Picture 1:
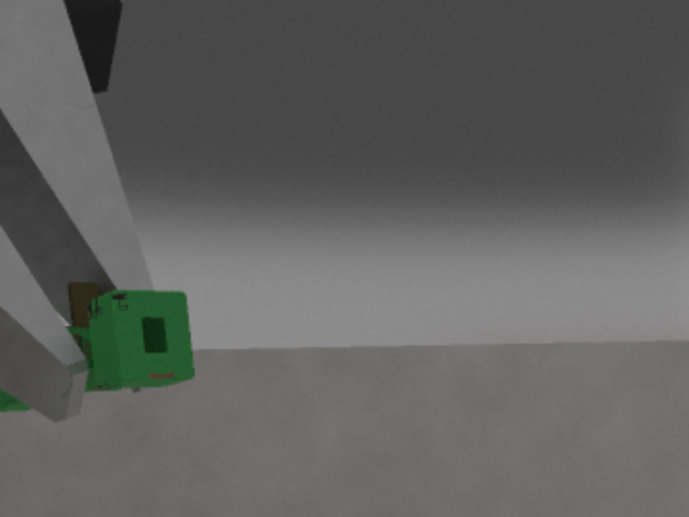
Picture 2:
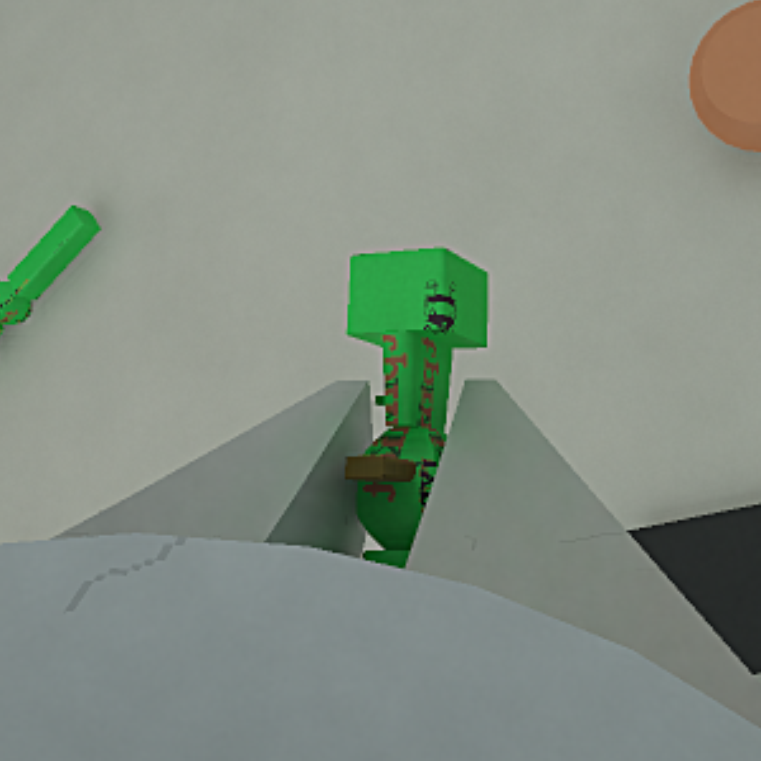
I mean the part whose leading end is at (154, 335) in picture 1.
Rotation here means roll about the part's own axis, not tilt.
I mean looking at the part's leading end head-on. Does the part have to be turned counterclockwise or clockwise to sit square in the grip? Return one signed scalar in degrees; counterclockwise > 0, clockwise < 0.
18
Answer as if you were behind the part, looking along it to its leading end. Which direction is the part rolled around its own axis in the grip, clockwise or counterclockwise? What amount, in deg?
counterclockwise, 18 deg
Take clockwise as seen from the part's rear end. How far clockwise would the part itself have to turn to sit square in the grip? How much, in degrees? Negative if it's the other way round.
18
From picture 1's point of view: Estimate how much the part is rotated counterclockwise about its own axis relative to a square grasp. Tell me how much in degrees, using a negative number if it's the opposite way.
-18
